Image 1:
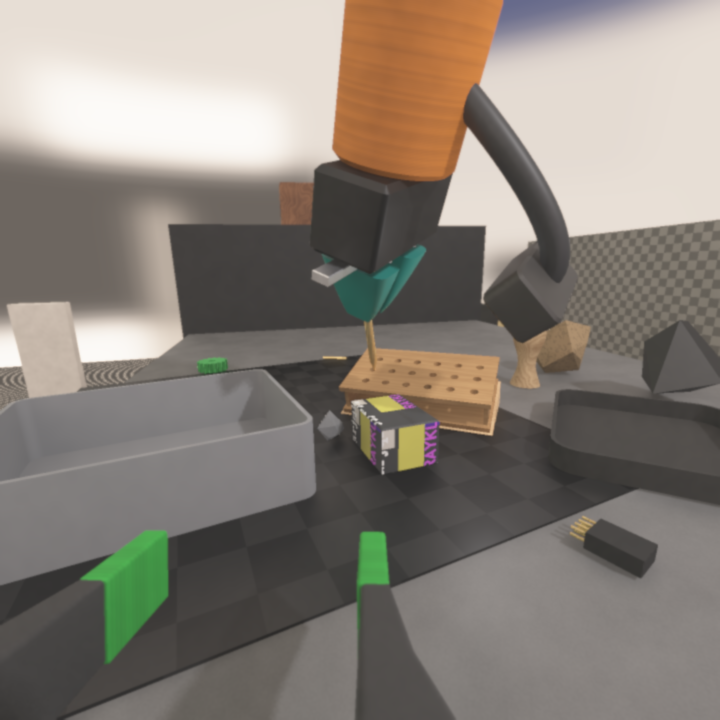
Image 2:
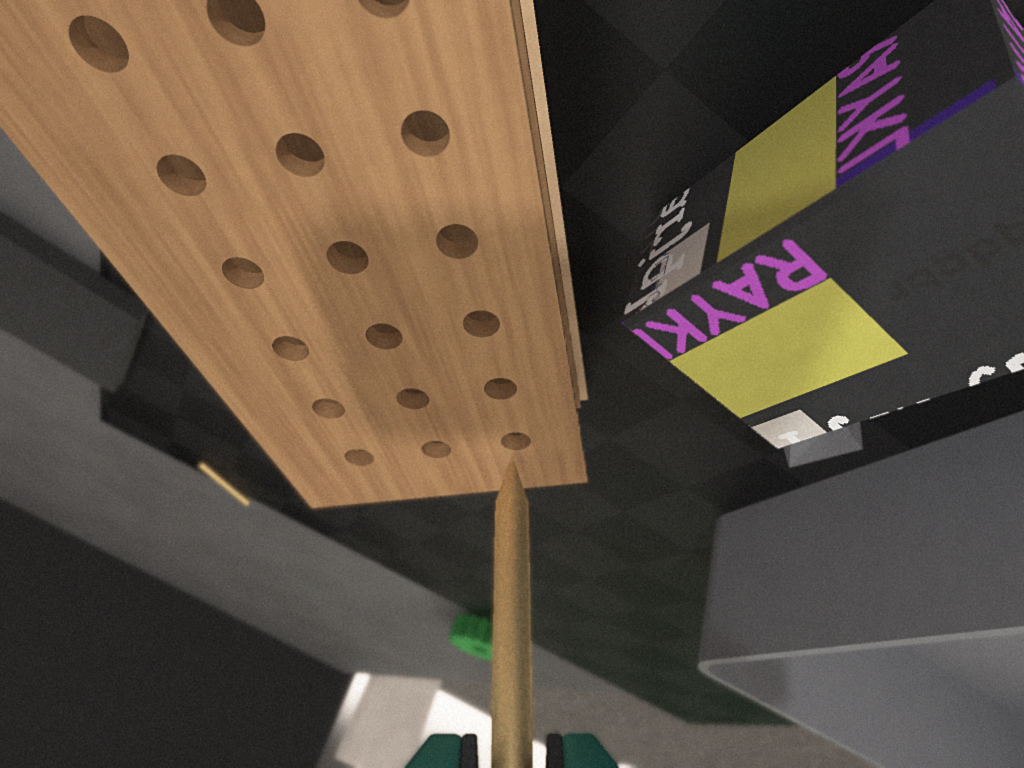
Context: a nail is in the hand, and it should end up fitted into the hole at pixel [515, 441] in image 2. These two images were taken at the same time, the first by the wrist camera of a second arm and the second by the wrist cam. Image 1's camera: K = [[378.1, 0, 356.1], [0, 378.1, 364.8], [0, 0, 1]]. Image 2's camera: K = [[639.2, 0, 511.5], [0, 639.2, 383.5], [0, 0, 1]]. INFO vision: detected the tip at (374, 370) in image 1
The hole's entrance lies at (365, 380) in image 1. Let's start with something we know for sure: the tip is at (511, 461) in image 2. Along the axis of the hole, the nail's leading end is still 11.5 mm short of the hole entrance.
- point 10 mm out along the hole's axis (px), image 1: (364, 370)
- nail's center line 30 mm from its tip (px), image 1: (370, 336)
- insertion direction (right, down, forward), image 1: [0.14, 0.85, 0.50]
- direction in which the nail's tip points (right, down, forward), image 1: [0.14, 0.85, 0.50]
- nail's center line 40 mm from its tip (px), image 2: (511, 691)
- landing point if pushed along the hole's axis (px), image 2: (511, 413)
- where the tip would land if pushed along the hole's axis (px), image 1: (376, 382)
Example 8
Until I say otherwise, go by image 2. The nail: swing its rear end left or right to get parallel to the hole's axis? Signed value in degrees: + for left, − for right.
0
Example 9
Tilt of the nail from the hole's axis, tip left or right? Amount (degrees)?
0°
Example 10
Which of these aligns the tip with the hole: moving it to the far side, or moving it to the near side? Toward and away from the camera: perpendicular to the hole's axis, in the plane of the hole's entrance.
far side
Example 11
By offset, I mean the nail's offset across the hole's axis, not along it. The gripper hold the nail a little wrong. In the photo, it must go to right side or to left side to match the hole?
Right side
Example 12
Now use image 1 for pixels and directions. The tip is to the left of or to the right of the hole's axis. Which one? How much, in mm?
right, 8.2 mm
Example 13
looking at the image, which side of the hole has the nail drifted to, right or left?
right
